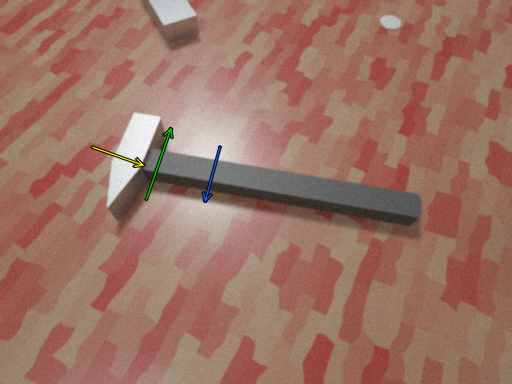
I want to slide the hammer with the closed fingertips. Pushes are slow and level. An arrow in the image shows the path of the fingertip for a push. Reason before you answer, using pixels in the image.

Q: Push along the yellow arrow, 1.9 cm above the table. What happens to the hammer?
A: Center of mass: [155, 161]
Path: [92, 147] to [143, 165]
Looking along the push, its line passes 1.1 cm right of the center of mass.
Pushing on the right turns it counterclockwise.
Answer: It slides, and turns counterclockwise by about 10° (seen from above).
